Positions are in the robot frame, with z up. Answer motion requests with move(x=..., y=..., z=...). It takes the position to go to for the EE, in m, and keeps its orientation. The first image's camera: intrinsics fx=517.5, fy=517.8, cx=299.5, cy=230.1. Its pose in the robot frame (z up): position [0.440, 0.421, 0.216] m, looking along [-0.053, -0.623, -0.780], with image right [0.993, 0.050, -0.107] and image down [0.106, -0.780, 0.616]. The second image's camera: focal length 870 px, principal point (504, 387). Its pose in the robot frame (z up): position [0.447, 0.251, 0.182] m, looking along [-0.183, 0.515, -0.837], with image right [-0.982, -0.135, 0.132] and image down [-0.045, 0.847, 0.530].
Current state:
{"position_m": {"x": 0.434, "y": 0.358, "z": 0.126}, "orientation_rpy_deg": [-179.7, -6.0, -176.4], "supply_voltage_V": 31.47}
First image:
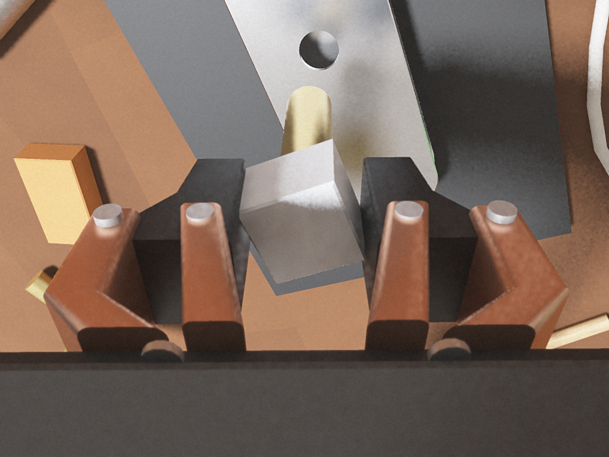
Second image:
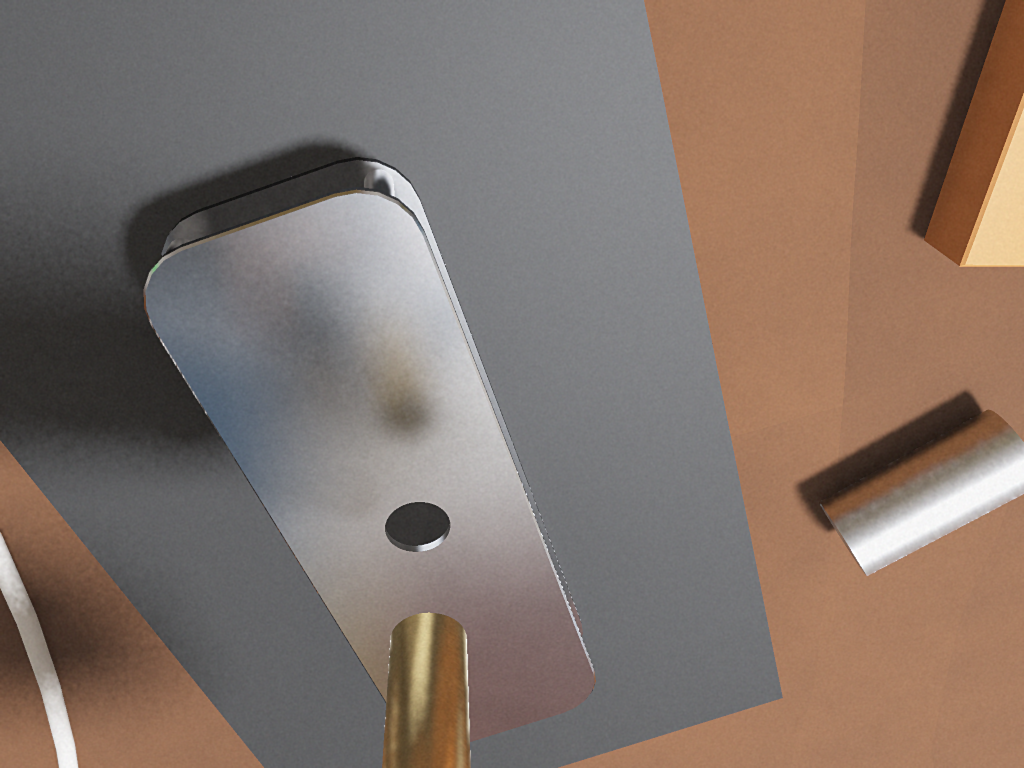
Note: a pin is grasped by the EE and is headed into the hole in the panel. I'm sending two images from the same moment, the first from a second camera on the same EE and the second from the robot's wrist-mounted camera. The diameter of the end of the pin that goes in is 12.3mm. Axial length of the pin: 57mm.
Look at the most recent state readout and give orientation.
[-179.7, -6.0, -176.4]
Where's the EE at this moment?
{"x": 0.434, "y": 0.358, "z": 0.126}
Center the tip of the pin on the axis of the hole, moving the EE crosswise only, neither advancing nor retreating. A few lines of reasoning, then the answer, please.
Now at {"x": 0.434, "y": 0.358, "z": 0.126}
Move by {"x": 0.000, "y": 0.004, "z": 0.000}
x: 0.434 + 0.000 = 0.434
y: 0.358 + 0.004 = 0.362
z: 0.126 + 0.000 = 0.126
Answer: move(x=0.434, y=0.362, z=0.126)
